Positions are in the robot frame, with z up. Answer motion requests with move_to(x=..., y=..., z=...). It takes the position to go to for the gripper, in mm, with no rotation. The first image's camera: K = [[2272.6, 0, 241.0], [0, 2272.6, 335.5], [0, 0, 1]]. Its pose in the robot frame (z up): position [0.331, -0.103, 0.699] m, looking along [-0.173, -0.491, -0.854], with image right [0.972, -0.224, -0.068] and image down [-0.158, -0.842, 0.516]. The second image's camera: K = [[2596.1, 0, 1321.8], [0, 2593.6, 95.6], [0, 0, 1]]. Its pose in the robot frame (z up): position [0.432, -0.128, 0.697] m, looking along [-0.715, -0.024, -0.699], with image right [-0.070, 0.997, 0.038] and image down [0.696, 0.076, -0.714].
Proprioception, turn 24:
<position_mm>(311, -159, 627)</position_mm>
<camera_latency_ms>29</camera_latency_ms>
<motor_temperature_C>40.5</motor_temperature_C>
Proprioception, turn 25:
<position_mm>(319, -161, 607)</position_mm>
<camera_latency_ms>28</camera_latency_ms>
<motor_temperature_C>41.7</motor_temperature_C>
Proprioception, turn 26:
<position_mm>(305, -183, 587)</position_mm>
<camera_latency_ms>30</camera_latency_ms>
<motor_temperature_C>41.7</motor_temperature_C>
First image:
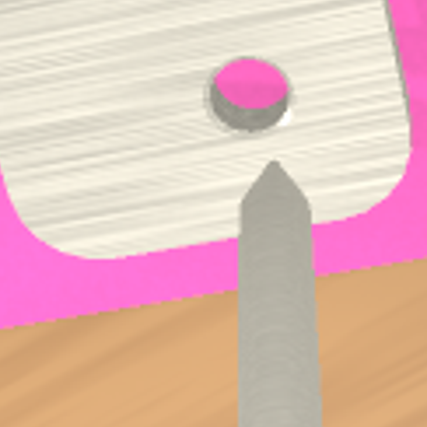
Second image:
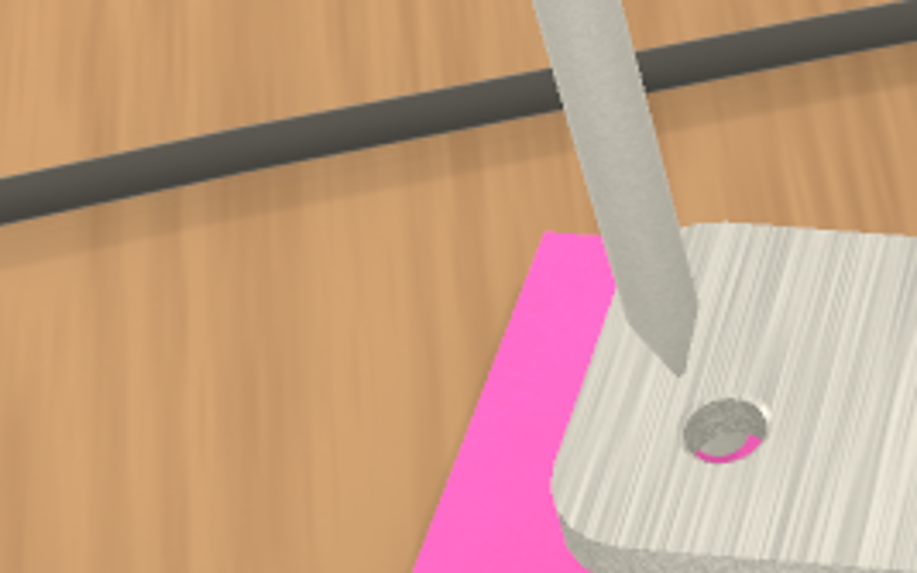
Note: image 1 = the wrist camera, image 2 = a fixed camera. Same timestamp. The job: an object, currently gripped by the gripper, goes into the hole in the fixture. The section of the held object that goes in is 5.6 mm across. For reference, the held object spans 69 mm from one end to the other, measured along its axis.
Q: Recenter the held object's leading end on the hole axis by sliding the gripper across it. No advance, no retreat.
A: move_to(x=303, y=-181, z=587)
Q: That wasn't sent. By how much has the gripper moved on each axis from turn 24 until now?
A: (-6, -24, -40)
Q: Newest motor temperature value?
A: 41.7 C
